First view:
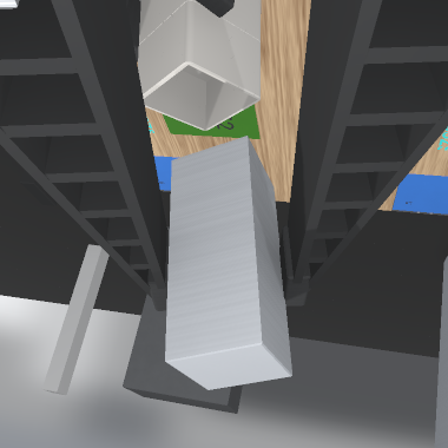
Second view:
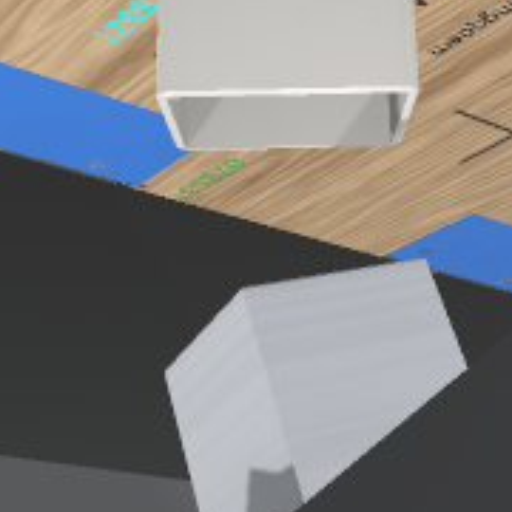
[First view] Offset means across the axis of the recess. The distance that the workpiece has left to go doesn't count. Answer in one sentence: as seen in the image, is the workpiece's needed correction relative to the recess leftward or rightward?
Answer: Its needed correction is leftward.

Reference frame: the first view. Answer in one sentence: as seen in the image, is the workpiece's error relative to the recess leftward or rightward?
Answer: Its error is rightward.

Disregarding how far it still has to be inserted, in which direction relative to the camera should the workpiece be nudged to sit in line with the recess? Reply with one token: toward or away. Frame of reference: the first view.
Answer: toward

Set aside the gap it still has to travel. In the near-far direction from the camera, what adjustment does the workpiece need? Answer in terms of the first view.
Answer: Move it nearer the camera.

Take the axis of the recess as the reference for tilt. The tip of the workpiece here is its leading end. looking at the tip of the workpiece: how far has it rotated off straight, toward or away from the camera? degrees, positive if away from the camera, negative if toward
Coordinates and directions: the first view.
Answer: +20°

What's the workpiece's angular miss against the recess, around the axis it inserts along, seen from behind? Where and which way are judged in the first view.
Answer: 27 degrees clockwise

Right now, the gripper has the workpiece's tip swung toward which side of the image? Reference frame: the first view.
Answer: Left

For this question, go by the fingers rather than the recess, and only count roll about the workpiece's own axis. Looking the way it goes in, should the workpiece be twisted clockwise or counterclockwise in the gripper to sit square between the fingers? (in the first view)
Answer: It should be twisted clockwise in the gripper.
